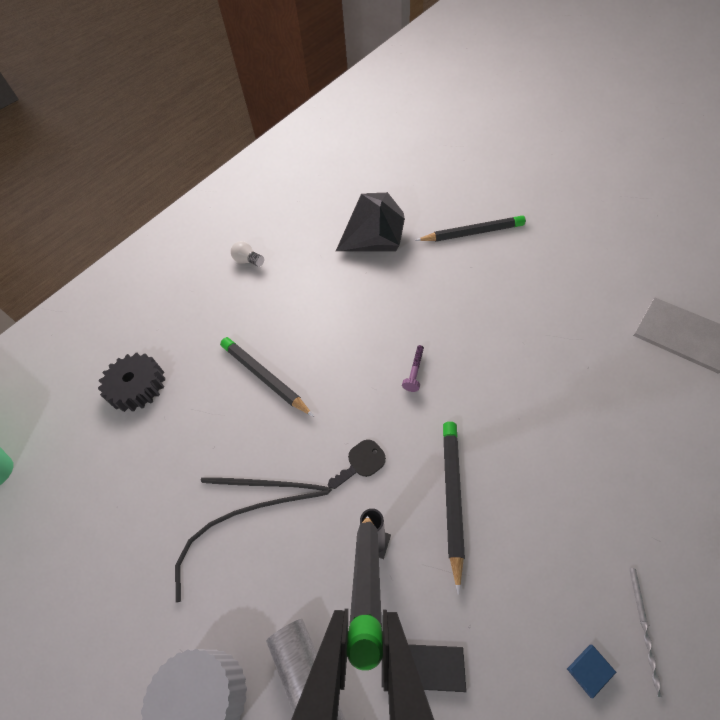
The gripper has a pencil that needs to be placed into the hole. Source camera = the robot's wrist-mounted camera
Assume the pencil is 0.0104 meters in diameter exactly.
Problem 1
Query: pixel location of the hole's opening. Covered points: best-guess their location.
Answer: [371, 520]

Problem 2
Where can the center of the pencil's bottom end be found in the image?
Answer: [367, 517]

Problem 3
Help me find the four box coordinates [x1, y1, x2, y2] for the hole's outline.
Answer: [361, 510, 381, 530]

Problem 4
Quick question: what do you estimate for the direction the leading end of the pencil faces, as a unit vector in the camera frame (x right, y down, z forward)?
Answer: [0.02, 0.02, 1.00]

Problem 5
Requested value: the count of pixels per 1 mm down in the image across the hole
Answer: 1.8

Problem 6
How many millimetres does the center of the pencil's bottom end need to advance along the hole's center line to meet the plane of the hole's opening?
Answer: Hard to tell from nearly end-on: roughly 0 to 26 mm. A look from the side would help.

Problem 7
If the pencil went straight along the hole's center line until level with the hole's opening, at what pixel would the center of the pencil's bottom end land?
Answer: [368, 521]

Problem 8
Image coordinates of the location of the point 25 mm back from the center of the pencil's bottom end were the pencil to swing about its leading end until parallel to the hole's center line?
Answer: [364, 504]

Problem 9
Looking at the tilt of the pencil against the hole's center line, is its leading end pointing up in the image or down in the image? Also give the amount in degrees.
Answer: Up, 33 degrees

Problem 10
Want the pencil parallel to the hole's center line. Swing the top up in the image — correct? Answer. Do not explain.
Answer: Yes

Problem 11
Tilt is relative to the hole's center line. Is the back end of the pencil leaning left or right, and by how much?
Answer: Right, 2°

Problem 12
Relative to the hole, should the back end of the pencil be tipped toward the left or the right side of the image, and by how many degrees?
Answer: Toward the left side, 2 degrees
